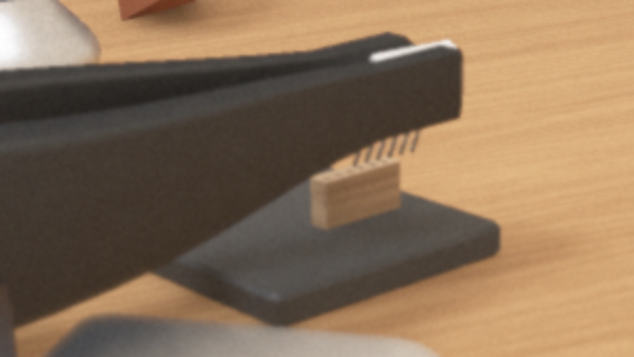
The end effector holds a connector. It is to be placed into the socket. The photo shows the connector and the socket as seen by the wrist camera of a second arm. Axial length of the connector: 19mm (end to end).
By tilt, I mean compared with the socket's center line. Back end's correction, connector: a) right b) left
b
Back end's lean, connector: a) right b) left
a
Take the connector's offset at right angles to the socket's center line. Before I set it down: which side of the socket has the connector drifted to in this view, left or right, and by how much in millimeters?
Right, 4 millimeters
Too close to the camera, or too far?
Too close.
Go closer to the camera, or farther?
Farther.
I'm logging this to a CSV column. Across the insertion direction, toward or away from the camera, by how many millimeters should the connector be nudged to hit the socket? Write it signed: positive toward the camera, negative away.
-5
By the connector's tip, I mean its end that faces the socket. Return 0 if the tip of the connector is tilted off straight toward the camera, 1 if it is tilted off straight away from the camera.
1
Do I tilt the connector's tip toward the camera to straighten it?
Yes.
